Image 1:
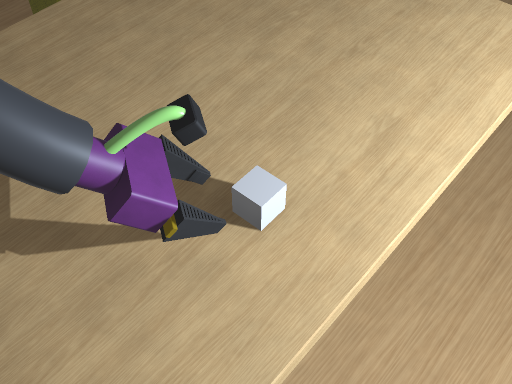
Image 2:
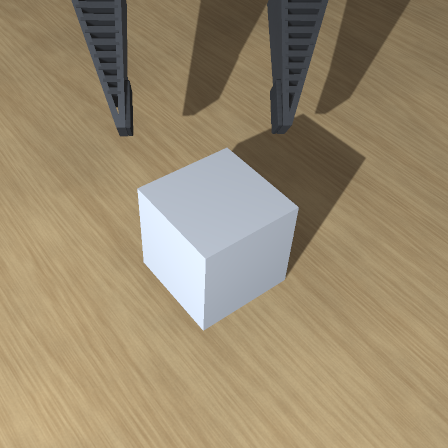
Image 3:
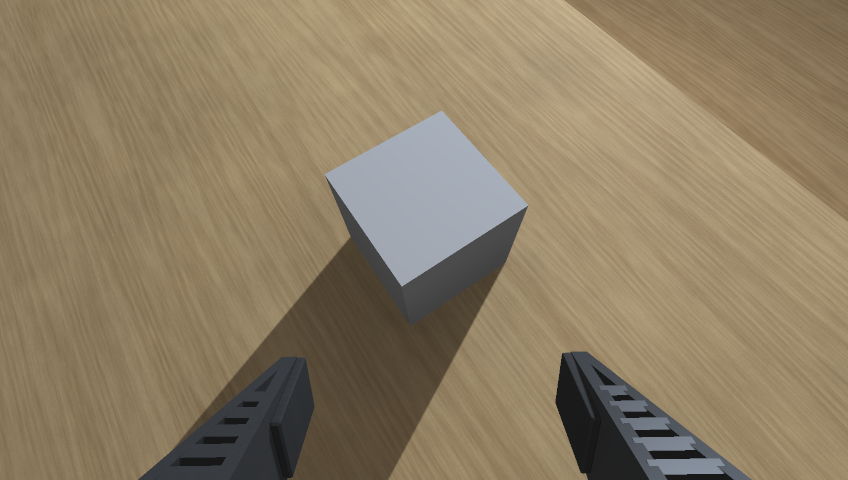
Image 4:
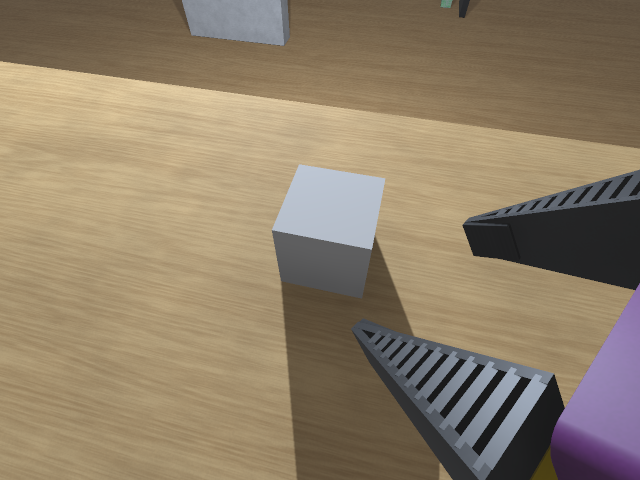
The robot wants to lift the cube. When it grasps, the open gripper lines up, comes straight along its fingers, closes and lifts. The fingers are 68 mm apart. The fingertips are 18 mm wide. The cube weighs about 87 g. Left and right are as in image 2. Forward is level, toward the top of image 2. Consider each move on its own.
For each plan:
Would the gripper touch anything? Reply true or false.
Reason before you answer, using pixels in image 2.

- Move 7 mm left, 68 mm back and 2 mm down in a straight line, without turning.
Path of the gripper's tip: [204, 130] to [181, 237]
Height above the table: 37 mm to 35 mm
After 46 mm, a finger hits the cube at [273, 192].
Answer: true

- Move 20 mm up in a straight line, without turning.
Path of the gripper's tip: [204, 130] to [205, 94]
Height above the table: 37 mm to 57 mm
Nothing is in the way.
Answer: false
